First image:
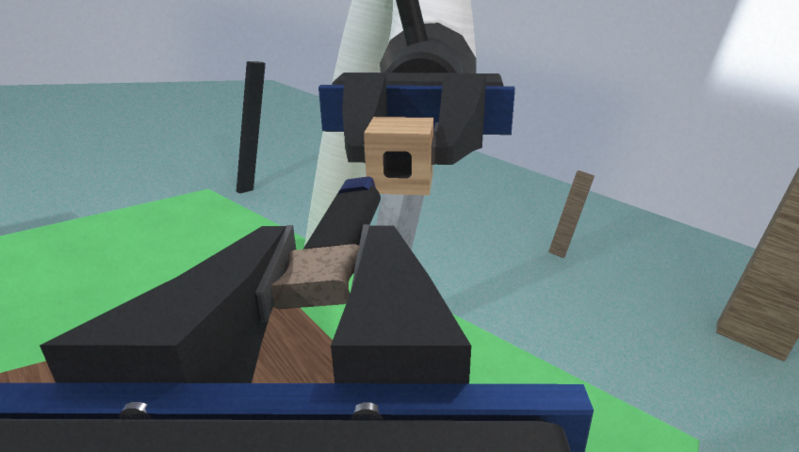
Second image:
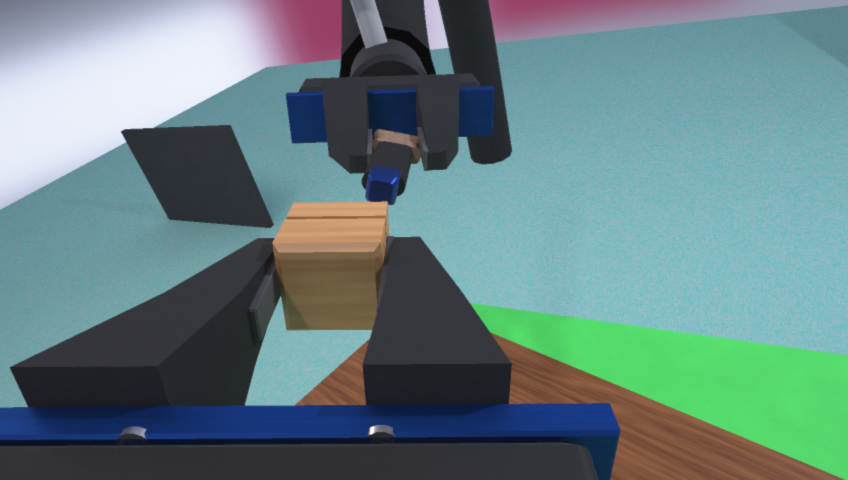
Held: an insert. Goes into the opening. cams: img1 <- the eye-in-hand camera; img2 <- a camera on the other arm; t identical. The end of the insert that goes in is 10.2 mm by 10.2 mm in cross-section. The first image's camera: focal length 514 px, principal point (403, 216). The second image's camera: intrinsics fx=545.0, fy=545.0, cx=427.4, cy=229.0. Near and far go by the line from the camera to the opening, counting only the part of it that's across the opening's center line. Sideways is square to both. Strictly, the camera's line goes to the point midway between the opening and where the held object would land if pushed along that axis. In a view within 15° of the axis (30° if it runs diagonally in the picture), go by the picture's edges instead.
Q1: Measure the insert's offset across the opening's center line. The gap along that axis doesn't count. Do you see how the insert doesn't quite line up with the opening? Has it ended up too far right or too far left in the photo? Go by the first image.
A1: It's ended up too far left.
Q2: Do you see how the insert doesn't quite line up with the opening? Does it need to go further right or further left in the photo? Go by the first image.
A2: It needs to go further right.
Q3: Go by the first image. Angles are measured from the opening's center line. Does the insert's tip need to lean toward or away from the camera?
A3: It needs to lean away from the camera.
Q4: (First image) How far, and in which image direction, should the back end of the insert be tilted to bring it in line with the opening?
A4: 2° to the right
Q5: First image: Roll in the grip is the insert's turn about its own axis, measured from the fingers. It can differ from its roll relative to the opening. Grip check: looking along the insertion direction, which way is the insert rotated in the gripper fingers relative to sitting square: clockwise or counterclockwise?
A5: Counterclockwise
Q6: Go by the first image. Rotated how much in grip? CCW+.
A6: +11°
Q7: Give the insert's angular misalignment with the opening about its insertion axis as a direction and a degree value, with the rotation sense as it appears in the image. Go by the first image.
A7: anticlockwise 11 deg
